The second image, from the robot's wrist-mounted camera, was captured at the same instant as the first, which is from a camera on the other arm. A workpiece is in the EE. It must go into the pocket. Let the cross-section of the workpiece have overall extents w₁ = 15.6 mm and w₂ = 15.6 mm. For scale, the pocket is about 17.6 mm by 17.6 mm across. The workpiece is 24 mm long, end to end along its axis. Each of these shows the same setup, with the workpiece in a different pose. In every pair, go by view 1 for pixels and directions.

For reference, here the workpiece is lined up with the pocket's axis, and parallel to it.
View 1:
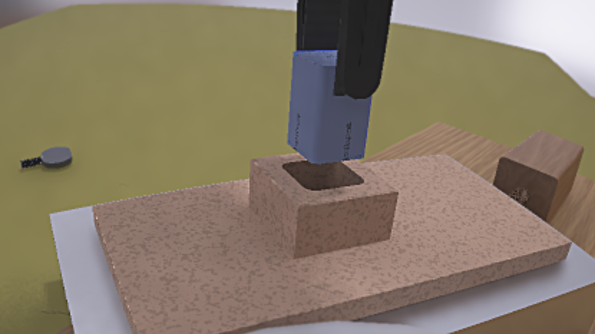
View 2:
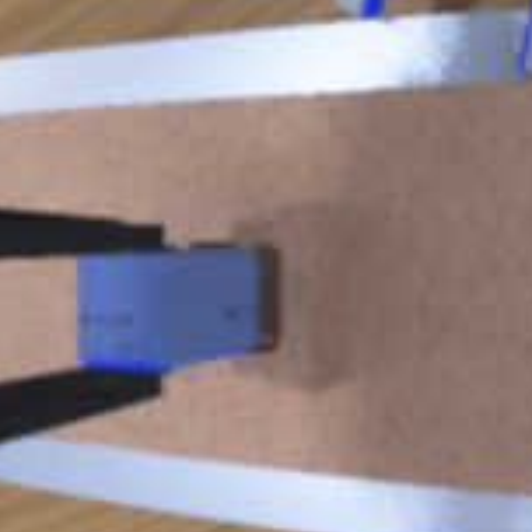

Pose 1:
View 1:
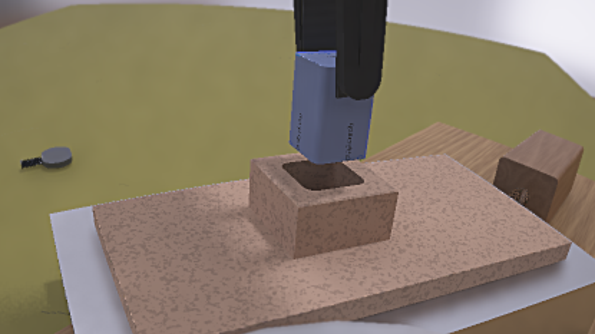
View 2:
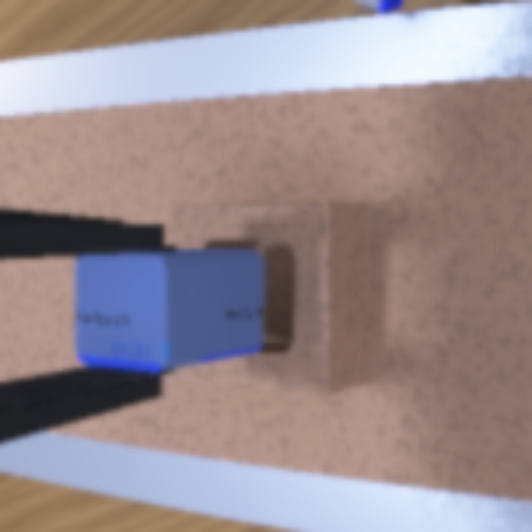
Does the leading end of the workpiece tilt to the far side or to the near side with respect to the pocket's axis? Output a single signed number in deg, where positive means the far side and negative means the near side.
0
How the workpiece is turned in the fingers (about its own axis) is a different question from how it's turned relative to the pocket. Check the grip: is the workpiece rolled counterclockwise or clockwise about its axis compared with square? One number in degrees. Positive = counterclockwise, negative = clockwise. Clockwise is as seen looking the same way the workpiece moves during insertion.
0
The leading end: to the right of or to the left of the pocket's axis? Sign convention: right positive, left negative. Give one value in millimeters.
0
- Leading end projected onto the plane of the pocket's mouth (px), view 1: (324, 172)
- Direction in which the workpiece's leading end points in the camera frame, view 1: [-0.04, 0.79, 0.61]
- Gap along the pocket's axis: 6 mm

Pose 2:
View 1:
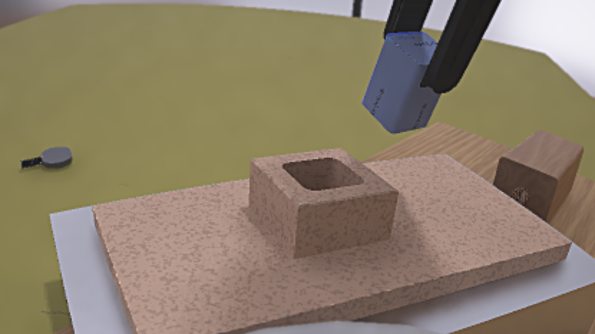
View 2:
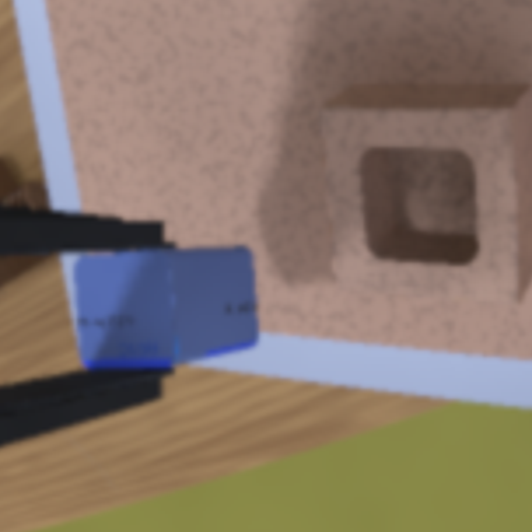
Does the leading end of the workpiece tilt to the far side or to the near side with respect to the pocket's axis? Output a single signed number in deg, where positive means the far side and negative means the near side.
17
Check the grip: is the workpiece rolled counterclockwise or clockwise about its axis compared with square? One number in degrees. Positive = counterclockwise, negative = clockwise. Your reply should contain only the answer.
5
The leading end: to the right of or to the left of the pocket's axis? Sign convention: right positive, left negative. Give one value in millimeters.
18
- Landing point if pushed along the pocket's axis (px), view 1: (389, 144)
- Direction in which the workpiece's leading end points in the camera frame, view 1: [-0.16, 0.54, 0.83]
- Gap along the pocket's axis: 10 mm

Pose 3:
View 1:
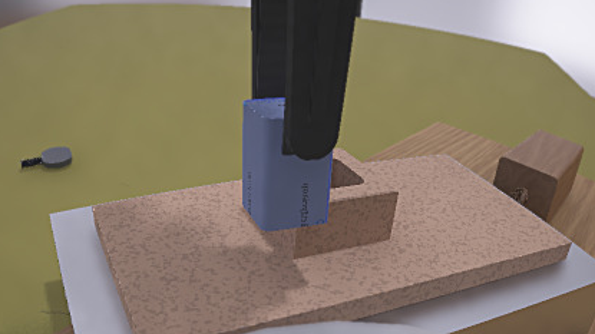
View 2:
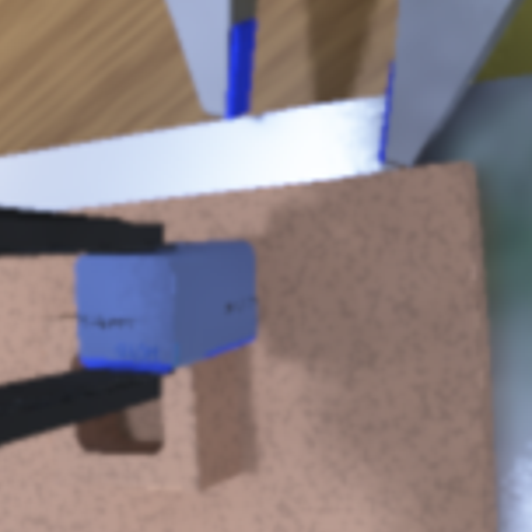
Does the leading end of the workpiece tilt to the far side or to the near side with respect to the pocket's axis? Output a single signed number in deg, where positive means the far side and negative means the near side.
-3
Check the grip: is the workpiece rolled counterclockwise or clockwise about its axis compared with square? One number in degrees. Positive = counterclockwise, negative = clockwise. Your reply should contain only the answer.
1
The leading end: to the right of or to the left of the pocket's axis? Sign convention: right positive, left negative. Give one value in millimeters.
-8
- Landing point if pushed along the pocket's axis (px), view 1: (284, 215)
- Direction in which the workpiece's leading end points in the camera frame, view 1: [-0.01, 0.82, 0.57]
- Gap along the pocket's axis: 1 mm
